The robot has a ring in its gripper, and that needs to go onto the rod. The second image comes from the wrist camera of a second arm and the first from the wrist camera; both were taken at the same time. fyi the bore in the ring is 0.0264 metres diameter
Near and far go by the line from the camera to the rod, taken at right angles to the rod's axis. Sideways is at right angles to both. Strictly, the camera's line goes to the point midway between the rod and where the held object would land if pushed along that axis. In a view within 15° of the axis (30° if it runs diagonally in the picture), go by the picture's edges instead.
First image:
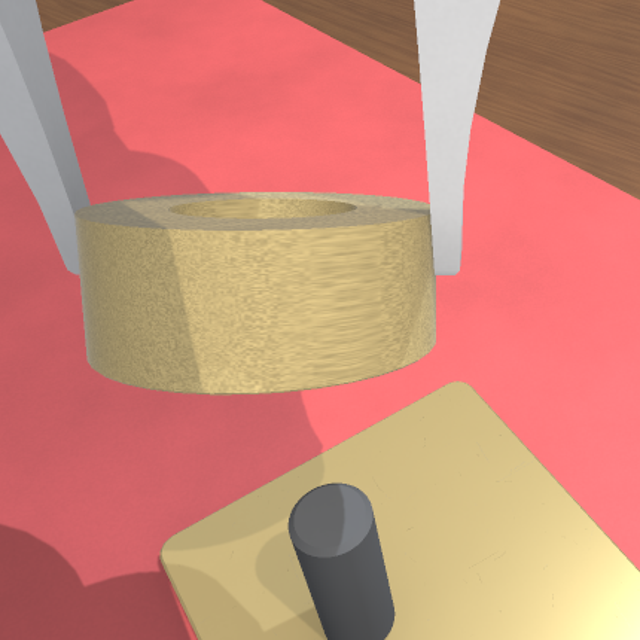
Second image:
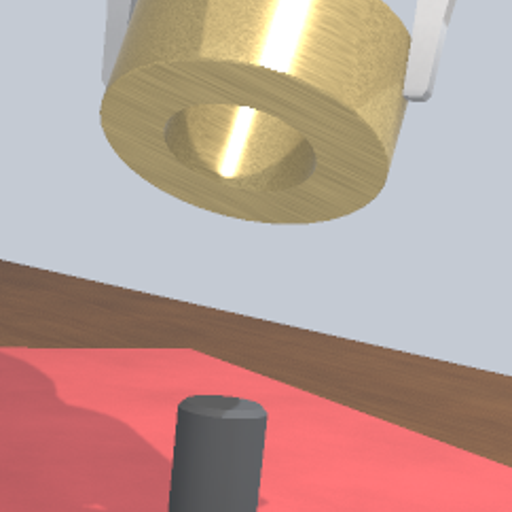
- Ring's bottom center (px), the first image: x=270, y=342
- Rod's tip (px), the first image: x=329, y=515
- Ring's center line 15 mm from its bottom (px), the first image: x=266, y=243
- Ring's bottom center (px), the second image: x=238, y=149
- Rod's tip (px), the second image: x=223, y=402
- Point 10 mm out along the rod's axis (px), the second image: x=229, y=345
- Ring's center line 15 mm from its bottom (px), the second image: x=262, y=75
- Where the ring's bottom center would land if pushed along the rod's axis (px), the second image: x=213, y=397
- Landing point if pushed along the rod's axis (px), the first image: x=317, y=499

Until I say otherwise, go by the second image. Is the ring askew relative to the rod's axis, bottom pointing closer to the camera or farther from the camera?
Closer

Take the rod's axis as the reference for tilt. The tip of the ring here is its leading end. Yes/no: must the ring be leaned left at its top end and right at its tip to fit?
yes

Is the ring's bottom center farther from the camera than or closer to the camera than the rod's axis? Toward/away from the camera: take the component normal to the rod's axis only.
Farther

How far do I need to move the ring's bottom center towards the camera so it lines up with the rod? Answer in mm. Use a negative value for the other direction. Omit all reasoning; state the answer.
3.9

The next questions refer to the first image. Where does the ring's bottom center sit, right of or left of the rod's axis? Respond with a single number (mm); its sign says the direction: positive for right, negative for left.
-1.3

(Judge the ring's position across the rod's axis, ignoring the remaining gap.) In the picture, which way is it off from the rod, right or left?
left

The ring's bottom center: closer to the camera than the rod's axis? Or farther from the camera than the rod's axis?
Farther

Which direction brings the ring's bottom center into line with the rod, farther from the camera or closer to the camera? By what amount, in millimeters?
4.1 mm closer

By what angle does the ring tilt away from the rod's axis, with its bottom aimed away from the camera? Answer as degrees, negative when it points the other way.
-29.7
